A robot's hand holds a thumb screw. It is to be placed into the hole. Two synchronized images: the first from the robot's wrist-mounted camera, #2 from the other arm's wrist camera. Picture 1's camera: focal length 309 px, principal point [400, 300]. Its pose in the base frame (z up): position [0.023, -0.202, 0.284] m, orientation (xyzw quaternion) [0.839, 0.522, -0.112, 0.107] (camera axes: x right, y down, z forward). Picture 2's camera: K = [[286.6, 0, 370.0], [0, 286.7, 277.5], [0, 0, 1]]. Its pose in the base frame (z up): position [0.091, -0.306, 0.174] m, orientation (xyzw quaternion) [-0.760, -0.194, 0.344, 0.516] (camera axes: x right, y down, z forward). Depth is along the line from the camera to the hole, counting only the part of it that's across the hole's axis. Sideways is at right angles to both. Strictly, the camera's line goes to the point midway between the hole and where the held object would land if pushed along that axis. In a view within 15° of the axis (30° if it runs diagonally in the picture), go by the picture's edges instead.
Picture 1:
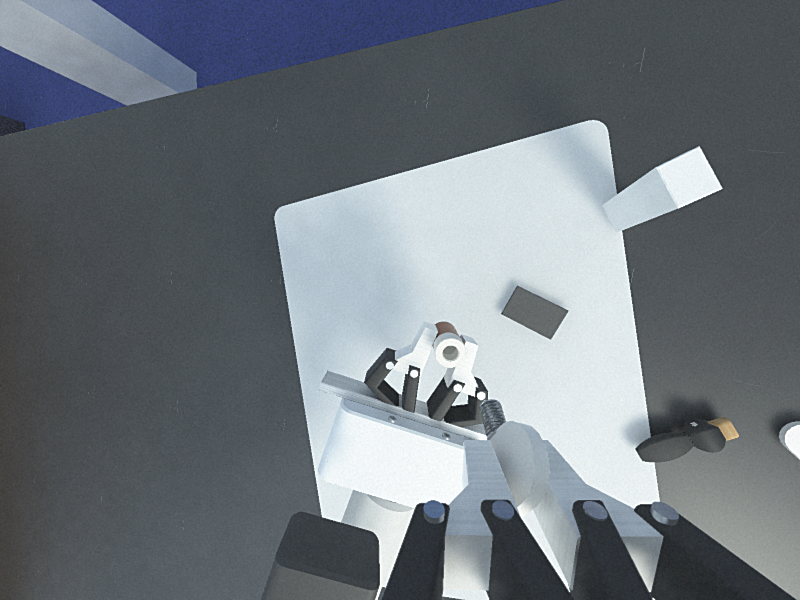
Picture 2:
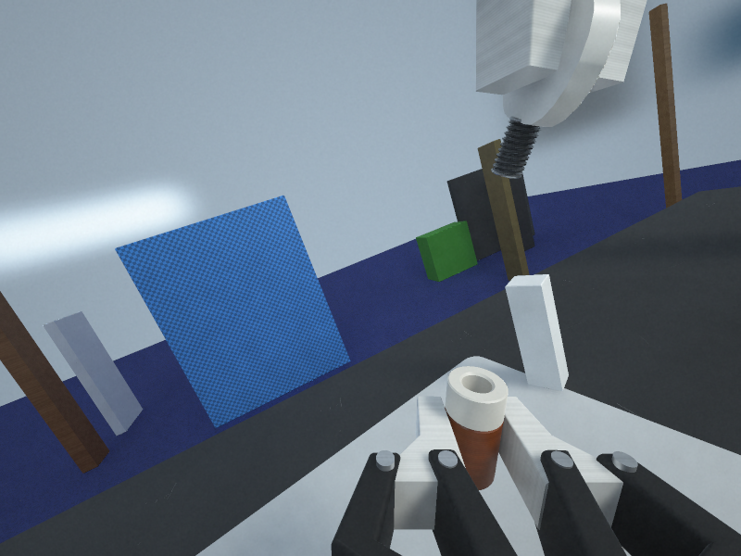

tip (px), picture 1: [489, 405]
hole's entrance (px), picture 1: [450, 353]
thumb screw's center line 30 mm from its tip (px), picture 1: [514, 495]
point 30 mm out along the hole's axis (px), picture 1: [460, 378]
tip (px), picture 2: [505, 173]
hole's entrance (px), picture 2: [476, 382]
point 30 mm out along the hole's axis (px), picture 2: [488, 288]
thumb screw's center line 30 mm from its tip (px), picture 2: [564, 22]
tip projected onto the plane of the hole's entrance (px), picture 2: [481, 370]
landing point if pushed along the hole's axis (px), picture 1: [460, 345]
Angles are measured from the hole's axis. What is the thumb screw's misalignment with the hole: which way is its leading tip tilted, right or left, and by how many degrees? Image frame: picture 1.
Right, 9 degrees
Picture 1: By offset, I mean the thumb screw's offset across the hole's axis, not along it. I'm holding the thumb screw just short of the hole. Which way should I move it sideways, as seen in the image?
Left.
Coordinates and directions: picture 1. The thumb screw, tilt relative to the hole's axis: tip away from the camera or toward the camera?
toward
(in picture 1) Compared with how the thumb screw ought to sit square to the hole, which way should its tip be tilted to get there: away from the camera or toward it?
Away from the camera
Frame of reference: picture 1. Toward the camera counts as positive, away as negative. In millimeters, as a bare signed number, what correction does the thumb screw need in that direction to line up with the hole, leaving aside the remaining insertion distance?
-2
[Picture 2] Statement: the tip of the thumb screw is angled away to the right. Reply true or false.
false
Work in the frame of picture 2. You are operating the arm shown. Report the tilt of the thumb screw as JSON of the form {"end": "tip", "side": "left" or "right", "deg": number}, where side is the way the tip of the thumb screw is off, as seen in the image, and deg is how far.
{"end": "tip", "side": "left", "deg": 14}
